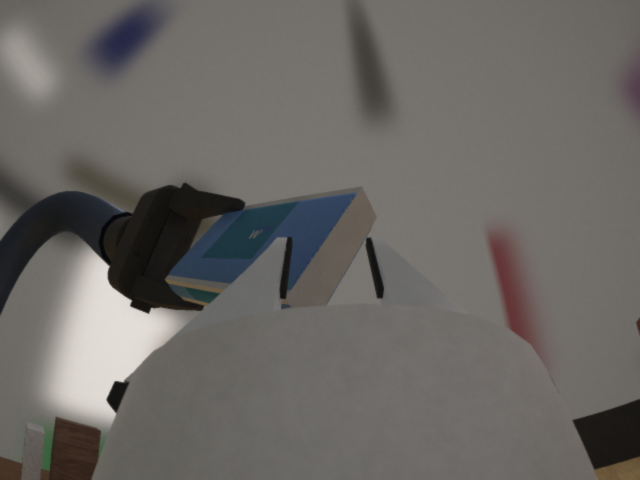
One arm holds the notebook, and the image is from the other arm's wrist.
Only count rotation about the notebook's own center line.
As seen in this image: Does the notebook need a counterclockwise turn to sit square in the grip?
Yes
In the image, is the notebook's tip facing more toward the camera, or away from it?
Toward
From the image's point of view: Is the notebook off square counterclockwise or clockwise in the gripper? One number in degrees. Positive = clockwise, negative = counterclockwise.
22.3
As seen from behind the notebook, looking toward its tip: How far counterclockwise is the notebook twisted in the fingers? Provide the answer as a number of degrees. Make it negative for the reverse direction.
22.3
